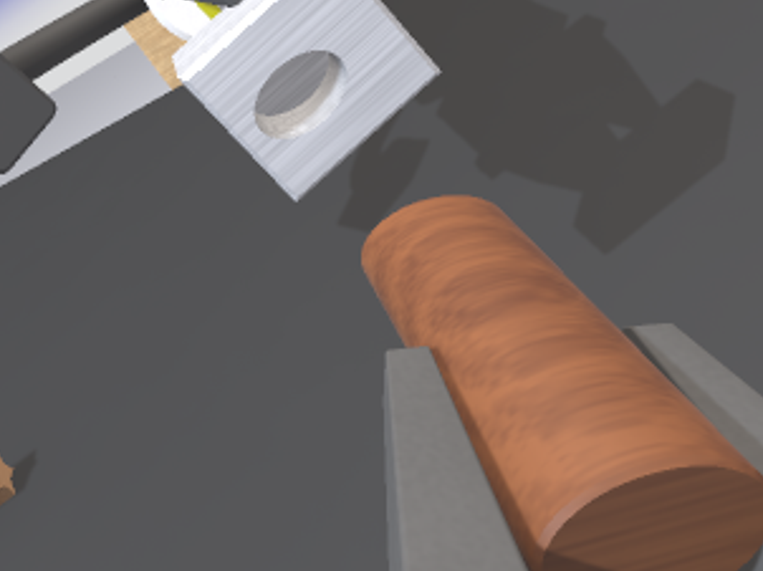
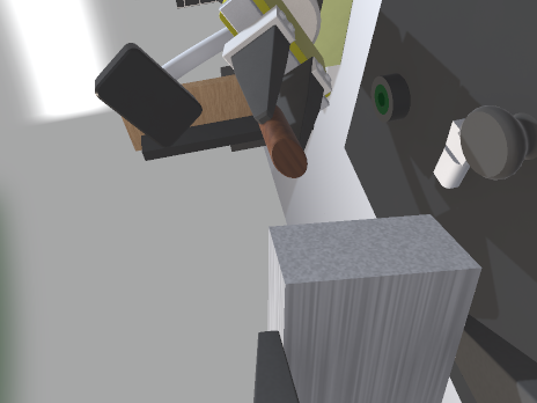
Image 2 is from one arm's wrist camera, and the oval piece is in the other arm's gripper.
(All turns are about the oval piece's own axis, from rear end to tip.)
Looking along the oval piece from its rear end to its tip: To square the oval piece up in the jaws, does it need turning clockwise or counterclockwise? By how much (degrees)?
6° clockwise

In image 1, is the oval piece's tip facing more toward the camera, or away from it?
away
